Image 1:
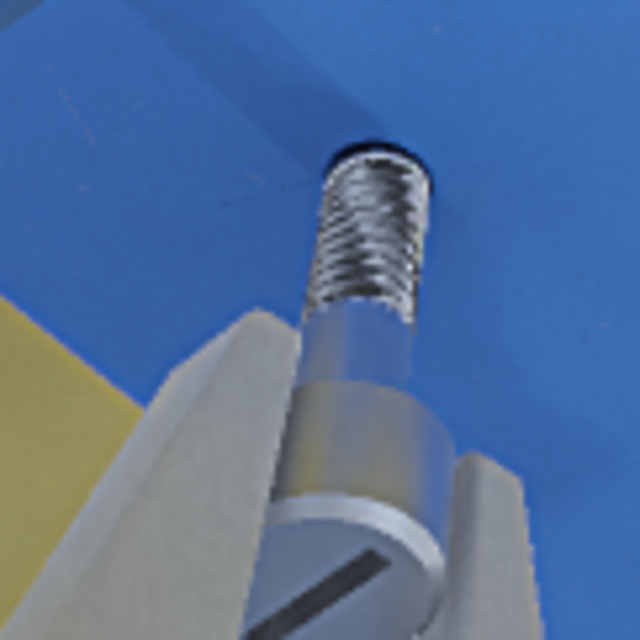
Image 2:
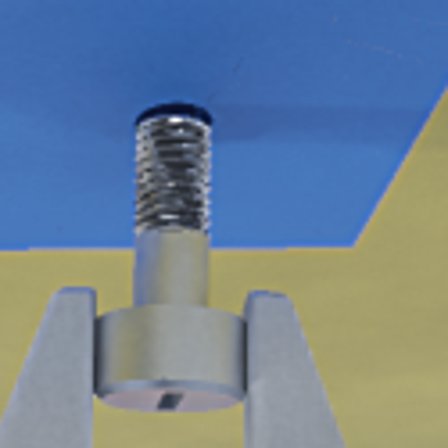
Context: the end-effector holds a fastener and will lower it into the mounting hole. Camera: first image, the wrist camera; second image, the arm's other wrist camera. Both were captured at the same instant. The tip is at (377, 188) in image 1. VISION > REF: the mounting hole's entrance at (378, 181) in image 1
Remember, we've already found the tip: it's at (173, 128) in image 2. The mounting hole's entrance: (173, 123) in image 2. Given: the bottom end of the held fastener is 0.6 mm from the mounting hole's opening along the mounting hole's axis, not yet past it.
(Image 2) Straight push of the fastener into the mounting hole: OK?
Not yet. Tilt the fastener's back end 3.9 deg right and 6.7 deg towards the camera, pivoting on its tip. Then slide it straight in.
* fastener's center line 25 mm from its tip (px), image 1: (327, 529)
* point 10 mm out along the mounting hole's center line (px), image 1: (343, 304)
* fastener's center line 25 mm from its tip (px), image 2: (170, 361)
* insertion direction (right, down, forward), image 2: [-0.05, -0.92, 0.40]
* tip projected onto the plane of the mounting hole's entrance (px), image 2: (173, 123)
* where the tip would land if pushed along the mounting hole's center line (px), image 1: (379, 181)
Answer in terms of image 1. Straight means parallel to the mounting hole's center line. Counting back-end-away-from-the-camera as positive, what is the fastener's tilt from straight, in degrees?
-4.1 degrees
